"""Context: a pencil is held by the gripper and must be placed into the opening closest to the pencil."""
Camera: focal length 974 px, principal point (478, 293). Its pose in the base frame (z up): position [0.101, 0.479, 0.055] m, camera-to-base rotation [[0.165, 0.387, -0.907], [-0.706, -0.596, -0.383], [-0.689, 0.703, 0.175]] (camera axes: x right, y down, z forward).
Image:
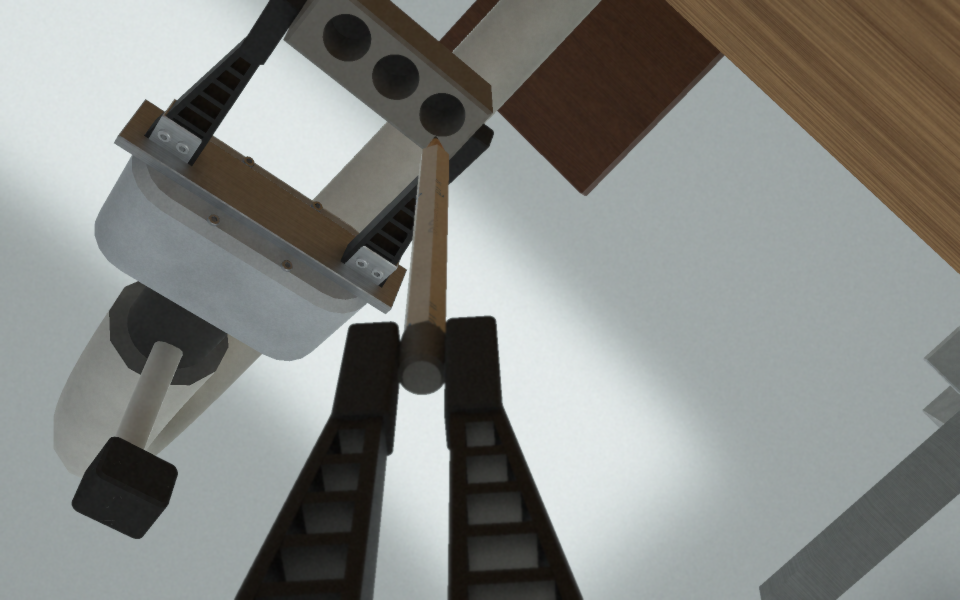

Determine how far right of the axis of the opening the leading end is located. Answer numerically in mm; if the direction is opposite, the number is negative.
-1.7
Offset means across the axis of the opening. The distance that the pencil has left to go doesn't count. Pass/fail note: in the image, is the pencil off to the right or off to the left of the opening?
Off to the left
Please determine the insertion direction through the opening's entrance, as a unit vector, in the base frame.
[-0.98, 0.00, -0.22]
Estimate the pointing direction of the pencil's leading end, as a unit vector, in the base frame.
[-0.99, -0.05, -0.15]
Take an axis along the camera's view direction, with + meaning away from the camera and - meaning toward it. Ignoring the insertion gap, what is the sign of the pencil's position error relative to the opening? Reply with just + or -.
-
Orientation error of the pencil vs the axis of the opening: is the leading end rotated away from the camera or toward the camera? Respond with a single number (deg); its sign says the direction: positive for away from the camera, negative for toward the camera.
+5
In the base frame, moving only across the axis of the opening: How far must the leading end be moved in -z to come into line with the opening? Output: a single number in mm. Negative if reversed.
-1.3
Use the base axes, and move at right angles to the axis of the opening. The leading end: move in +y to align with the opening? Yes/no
no
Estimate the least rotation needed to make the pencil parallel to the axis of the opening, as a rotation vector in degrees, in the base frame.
[1, -4, -3]
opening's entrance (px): (442, 115)
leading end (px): (435, 137)
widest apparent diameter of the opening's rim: 46 px
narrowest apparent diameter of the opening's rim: 43 px
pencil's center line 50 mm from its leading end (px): (432, 198)
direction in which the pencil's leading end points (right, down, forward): [-0.02, -0.46, 0.89]
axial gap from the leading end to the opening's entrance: 26.9 mm
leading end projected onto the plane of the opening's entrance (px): (437, 105)
